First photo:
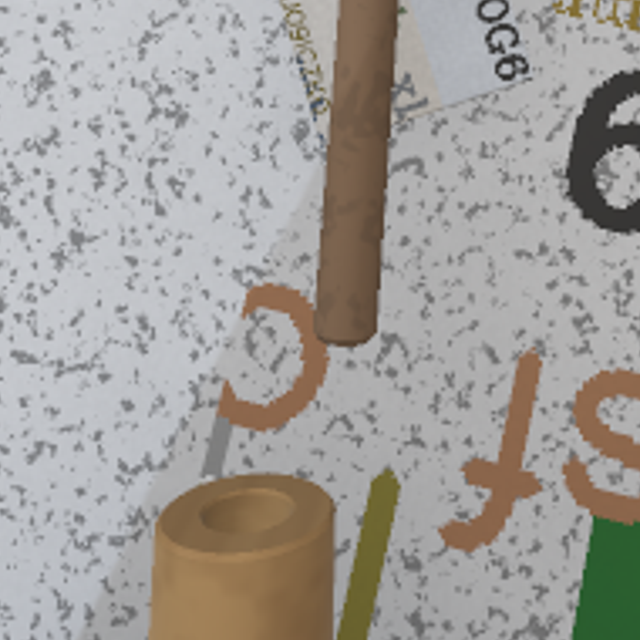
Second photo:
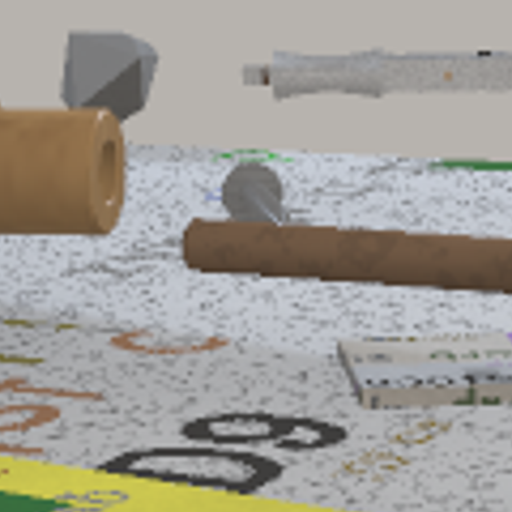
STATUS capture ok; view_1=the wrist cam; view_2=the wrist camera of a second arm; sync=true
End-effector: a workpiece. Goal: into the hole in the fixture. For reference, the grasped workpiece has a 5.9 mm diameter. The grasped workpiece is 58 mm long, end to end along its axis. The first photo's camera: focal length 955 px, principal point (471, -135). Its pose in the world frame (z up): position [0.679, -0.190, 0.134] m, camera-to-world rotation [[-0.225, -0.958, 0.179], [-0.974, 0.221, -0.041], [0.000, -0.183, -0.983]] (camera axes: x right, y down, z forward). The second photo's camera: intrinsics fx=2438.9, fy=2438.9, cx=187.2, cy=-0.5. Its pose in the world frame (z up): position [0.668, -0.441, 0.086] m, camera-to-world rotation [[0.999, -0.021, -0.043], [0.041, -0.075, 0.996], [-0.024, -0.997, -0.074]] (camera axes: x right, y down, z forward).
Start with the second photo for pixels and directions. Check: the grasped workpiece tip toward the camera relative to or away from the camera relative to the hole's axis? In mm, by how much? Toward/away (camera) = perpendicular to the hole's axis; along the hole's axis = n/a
6 mm toward
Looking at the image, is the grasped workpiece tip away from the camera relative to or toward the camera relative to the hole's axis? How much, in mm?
6 mm toward
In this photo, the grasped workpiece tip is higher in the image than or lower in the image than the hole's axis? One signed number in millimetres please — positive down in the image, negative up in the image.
+8
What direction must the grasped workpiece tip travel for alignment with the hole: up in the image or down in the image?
Up
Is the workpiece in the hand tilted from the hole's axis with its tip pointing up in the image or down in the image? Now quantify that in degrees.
2 deg up
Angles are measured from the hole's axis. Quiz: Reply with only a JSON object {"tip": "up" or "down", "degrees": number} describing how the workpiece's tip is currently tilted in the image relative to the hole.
{"tip": "up", "degrees": 2}
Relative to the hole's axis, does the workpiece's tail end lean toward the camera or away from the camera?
Toward
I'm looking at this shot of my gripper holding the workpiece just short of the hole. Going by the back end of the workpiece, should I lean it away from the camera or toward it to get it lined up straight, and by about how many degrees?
Away from the camera, 3°
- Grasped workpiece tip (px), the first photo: (344, 339)
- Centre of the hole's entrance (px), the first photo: (247, 510)
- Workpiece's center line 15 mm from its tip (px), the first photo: (356, 169)
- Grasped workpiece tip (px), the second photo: (188, 244)
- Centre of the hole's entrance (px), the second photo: (108, 172)
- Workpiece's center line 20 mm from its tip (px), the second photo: (362, 256)
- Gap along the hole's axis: 11 mm
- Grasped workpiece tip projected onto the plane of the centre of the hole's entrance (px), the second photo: (92, 242)
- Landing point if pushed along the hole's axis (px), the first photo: (341, 473)
